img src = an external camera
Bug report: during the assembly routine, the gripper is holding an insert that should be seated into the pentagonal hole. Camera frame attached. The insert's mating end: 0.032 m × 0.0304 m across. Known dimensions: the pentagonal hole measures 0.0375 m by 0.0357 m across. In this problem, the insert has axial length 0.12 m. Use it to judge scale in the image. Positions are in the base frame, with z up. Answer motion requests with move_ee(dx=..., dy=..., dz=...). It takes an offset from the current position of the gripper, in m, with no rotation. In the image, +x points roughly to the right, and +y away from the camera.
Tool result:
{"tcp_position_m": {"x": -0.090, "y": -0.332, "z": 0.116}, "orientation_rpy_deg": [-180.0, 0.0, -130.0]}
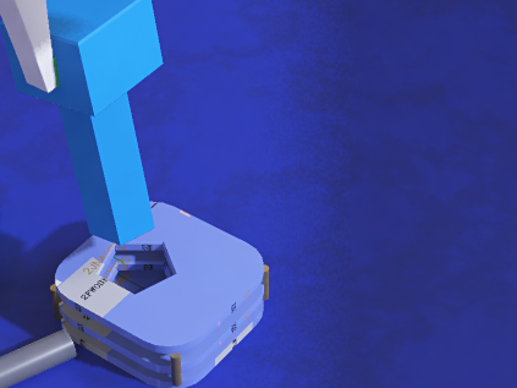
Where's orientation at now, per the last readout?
[-180.0, 0.0, -130.0]
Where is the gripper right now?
{"x": -0.090, "y": -0.332, "z": 0.116}
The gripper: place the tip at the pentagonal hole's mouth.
move_ee(dx=0.005, dy=-0.004, dz=-0.022)
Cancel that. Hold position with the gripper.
move_ee(dx=0.000, dy=0.000, dz=0.000)
